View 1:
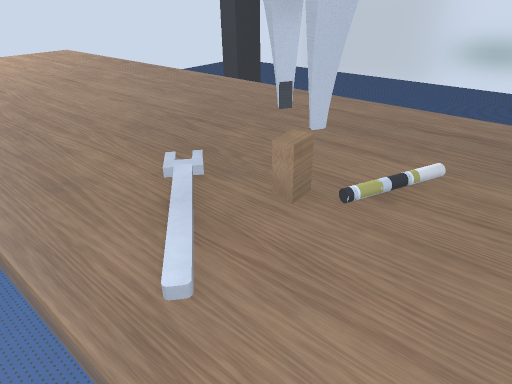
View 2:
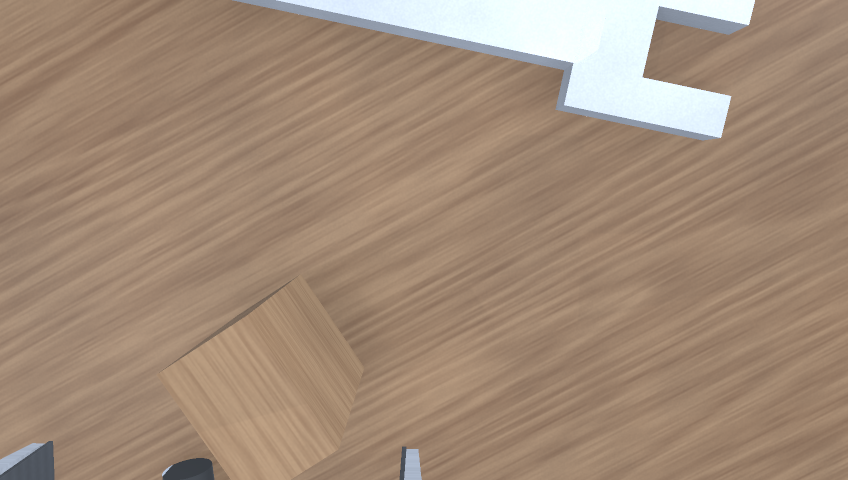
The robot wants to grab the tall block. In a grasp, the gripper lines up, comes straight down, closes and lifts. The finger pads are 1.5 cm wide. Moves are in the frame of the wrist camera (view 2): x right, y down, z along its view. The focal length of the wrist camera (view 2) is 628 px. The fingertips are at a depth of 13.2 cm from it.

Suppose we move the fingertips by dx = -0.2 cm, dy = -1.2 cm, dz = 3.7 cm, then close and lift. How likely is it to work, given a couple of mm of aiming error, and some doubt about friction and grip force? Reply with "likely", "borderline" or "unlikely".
likely

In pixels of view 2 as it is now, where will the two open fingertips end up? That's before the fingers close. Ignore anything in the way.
[127, 377] and [398, 381]
